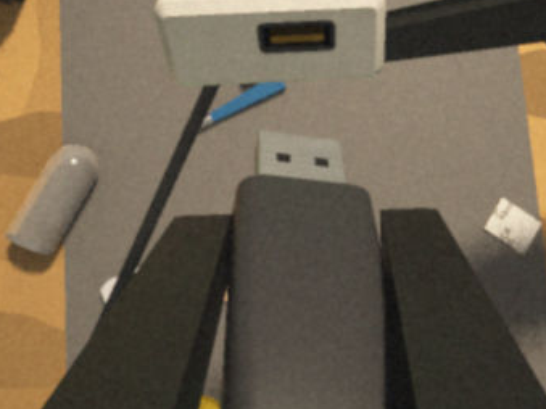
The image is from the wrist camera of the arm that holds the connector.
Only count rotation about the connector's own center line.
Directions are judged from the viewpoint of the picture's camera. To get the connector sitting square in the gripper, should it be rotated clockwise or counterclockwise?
counterclockwise
